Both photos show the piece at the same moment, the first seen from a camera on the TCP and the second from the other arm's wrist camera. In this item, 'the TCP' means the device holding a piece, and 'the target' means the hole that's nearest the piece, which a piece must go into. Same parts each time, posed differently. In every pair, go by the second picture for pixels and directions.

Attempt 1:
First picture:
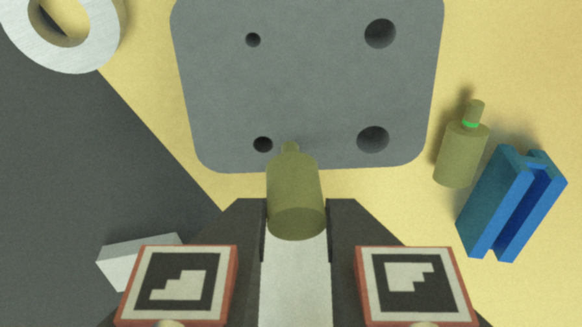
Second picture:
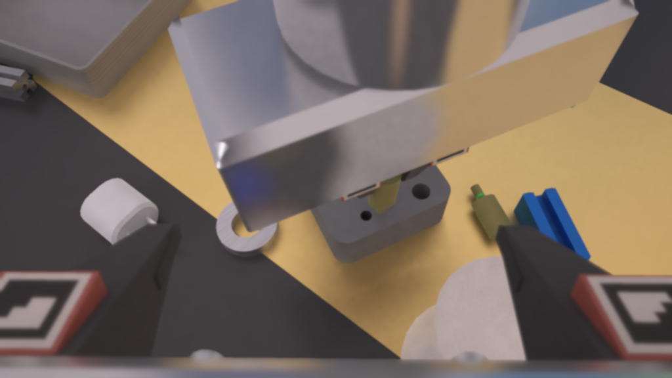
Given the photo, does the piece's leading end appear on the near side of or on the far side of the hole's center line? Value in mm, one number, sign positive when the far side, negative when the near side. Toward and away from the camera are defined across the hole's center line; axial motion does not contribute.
3
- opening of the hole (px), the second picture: (366, 215)
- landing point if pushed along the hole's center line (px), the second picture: (380, 210)
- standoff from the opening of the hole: 1 mm

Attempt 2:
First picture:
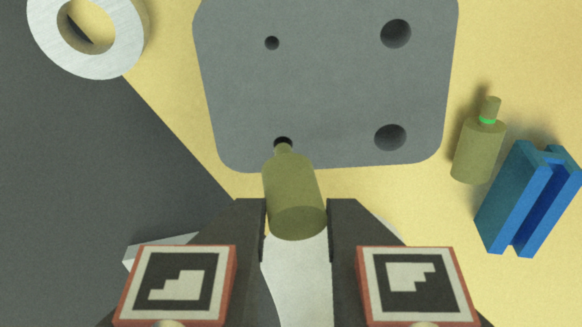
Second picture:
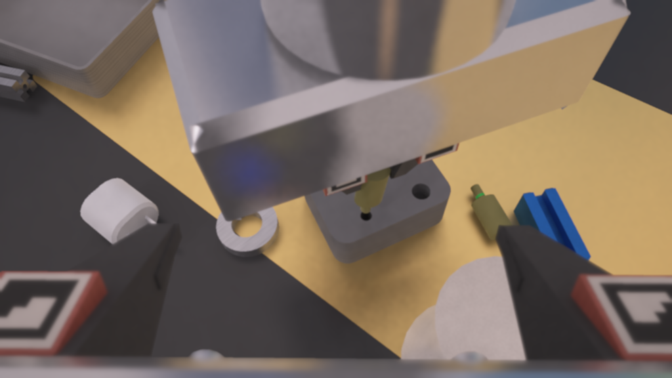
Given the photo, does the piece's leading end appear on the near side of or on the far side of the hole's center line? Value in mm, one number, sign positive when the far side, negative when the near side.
1
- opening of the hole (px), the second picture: (366, 215)
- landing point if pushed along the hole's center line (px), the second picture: (365, 213)
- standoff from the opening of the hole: 5 mm

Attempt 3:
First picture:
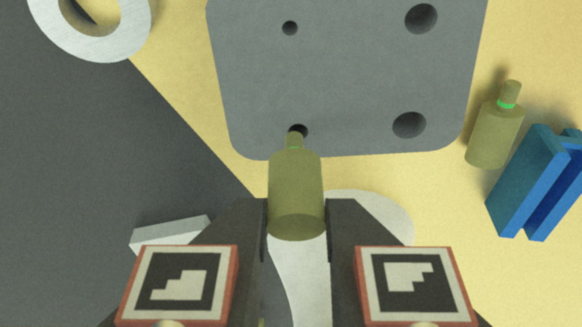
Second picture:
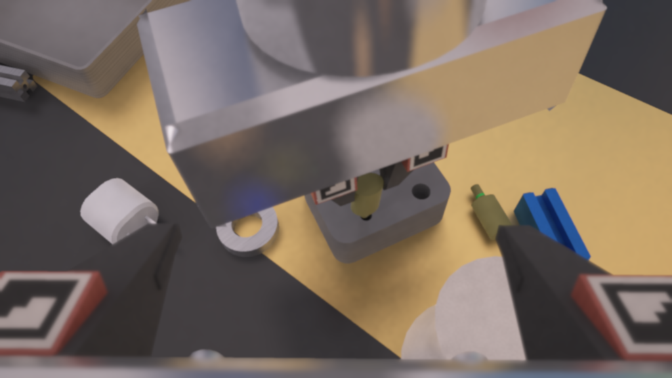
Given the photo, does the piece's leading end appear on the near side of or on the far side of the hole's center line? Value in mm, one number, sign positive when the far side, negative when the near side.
0
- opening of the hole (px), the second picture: (366, 215)
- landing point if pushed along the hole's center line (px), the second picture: (363, 216)
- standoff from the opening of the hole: 3 mm

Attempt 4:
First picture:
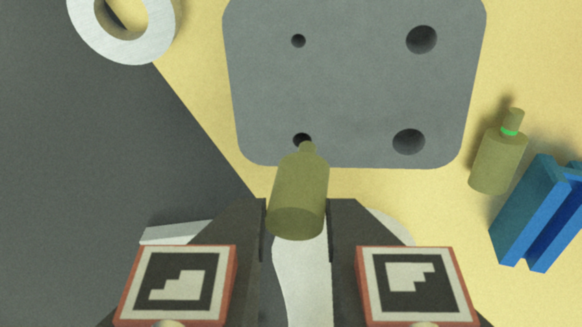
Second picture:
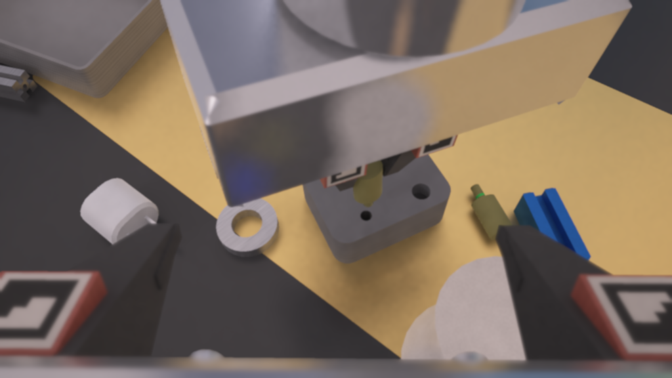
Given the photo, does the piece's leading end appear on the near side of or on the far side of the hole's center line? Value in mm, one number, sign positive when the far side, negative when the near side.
3
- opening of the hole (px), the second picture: (366, 215)
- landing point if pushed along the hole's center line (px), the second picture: (367, 210)
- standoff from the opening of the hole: 7 mm
